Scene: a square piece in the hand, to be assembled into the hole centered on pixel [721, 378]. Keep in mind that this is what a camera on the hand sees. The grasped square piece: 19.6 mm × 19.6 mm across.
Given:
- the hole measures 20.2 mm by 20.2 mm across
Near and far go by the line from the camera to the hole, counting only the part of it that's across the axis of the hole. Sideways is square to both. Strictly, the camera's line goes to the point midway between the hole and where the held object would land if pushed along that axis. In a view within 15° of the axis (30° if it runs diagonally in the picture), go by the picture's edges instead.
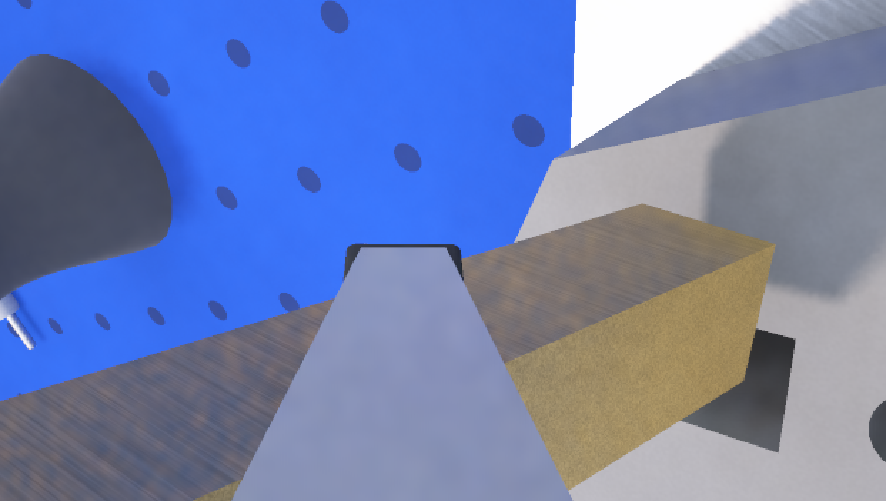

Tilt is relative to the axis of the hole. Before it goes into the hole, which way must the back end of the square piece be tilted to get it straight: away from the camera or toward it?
The back end must be tilted 5.2° away from the camera.
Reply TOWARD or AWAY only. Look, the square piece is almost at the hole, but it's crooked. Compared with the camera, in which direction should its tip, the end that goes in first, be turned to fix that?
TOWARD
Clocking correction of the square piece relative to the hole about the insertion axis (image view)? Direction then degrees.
CCW 2.1 deg
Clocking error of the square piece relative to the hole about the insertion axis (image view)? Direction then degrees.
CW 2.1 deg
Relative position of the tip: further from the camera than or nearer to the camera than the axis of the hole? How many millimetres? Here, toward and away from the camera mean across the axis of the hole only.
nearer, 18 mm
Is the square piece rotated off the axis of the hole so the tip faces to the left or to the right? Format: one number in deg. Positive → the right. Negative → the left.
9.9
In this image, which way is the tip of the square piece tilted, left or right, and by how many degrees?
Right, 9.9 degrees
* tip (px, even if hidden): (694, 289)
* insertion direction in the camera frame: [0.58, -0.38, 0.72]
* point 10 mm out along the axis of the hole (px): (696, 408)
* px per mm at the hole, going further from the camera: 5.3
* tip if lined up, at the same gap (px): (687, 419)
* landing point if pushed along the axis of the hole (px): (730, 253)
